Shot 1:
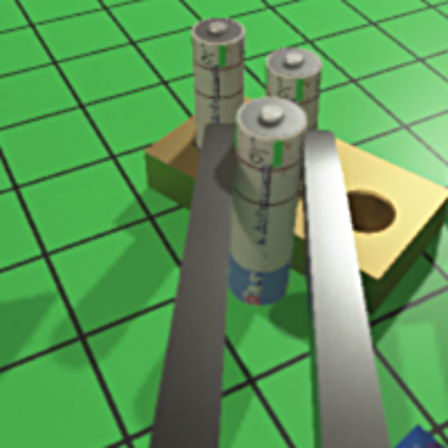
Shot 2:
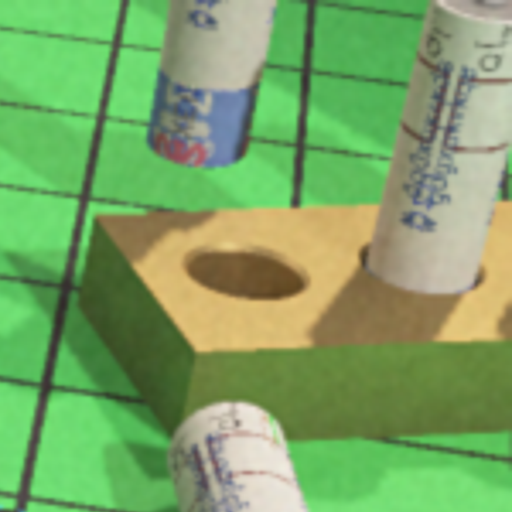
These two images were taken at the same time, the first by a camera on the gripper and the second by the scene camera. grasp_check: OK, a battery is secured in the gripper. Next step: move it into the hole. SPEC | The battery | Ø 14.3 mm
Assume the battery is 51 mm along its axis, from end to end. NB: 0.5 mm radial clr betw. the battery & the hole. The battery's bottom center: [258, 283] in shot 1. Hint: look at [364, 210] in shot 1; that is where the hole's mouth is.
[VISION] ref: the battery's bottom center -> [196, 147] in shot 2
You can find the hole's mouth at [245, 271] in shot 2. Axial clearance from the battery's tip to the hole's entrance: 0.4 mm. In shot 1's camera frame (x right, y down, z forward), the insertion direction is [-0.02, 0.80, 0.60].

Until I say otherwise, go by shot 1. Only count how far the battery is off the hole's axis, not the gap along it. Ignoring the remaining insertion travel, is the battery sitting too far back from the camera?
No.
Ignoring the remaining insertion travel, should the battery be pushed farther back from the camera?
Yes.
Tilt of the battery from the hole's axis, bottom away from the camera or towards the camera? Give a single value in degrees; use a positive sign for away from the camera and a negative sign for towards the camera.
0
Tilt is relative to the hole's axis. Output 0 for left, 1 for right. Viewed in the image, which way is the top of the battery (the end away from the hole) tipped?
1
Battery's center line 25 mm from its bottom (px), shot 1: [264, 207]
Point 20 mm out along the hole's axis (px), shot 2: [276, 130]
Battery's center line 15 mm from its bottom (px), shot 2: [214, 48]
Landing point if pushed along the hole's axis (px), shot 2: [195, 150]
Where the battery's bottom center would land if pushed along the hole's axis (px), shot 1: [258, 284]
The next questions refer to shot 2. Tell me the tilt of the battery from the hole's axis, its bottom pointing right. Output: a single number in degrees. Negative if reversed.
1
